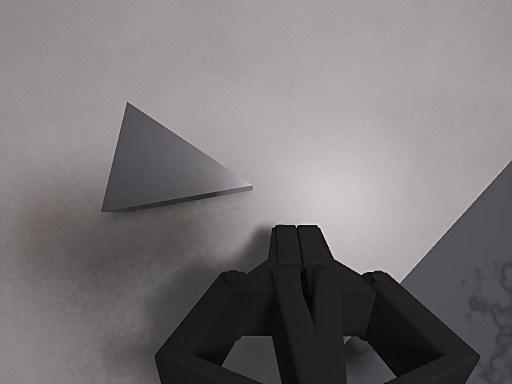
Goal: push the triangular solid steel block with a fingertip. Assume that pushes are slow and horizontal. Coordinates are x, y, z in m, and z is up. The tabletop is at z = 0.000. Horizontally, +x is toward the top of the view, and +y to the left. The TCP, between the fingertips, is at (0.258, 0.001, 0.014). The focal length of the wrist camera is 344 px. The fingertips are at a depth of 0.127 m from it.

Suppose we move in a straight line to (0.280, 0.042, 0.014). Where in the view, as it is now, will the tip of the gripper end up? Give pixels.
(183, 188)

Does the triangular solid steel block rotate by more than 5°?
Yes

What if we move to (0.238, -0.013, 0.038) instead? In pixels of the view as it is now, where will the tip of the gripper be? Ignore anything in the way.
(347, 322)

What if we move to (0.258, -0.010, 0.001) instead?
(317, 245)

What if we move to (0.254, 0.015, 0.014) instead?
(254, 257)

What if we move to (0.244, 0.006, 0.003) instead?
(278, 279)

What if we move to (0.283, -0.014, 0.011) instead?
(331, 181)
